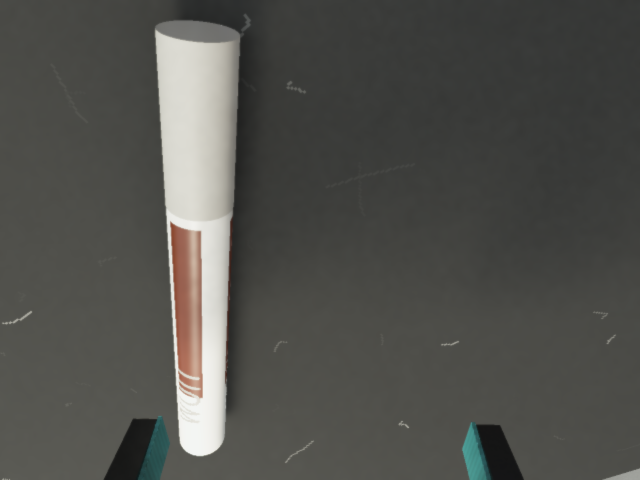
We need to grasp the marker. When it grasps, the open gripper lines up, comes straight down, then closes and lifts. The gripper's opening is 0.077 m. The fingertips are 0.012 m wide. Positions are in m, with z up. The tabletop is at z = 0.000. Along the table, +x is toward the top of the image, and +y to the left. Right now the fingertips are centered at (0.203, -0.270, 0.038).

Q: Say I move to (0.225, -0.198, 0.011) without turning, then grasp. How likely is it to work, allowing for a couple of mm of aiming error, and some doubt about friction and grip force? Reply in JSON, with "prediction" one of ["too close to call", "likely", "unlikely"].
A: {"prediction": "unlikely"}

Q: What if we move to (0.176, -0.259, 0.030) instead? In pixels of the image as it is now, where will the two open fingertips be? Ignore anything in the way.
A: (153, 457) and (408, 462)

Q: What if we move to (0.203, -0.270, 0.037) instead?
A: (167, 427) and (465, 433)
